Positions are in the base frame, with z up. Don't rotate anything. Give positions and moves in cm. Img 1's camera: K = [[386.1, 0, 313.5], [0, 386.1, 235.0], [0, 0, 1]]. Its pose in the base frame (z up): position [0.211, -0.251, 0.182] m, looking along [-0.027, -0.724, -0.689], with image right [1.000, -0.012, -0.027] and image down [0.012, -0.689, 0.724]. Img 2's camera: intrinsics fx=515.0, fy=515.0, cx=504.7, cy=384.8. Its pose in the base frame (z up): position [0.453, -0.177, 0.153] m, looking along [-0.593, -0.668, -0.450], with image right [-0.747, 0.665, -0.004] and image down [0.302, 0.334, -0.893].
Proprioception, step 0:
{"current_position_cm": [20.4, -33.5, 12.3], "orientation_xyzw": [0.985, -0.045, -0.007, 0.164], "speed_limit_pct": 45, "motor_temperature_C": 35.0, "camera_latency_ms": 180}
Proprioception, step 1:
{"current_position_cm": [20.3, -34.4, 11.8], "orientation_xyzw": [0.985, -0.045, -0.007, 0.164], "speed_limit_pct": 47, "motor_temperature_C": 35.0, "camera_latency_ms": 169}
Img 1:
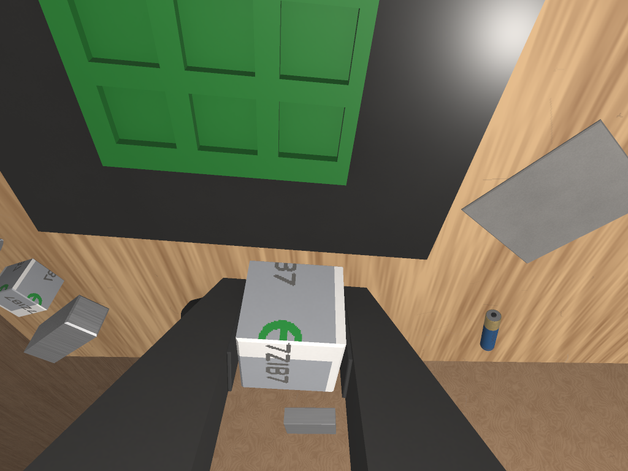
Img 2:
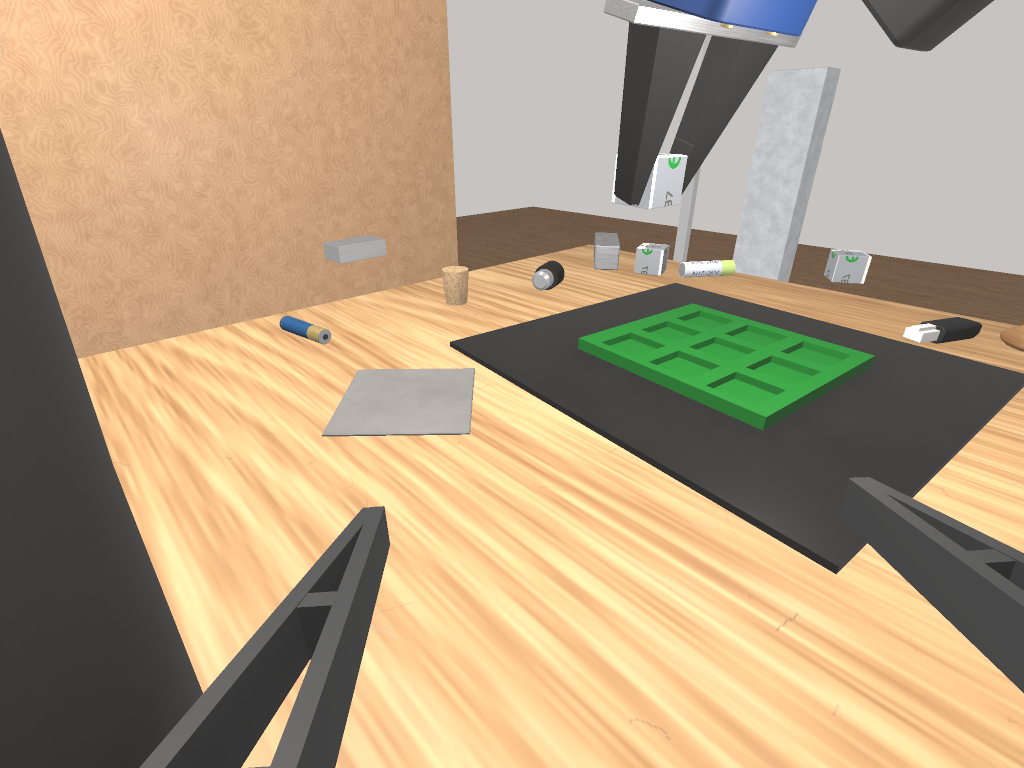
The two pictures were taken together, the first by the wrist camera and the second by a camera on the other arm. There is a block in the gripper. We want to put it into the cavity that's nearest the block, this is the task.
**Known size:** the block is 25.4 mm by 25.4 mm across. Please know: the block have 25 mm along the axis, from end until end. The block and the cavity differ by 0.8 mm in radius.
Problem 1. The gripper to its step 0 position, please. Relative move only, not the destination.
[0.1, 0.9, 0.5]

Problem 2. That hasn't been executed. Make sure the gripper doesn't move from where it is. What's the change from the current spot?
[0.0, 0.0, 0.0]

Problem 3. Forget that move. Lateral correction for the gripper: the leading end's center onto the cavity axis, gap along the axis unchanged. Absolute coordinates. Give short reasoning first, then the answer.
Now at [20.3, -34.4, 11.8]
Move by [0.2, 0.4, 0.0]
x: 20.3 + 0.2 = 20.5
y: -34.4 + 0.4 = -34.0
z: 11.8 + 0.0 = 11.8
Answer: [20.5, -34.0, 11.8]
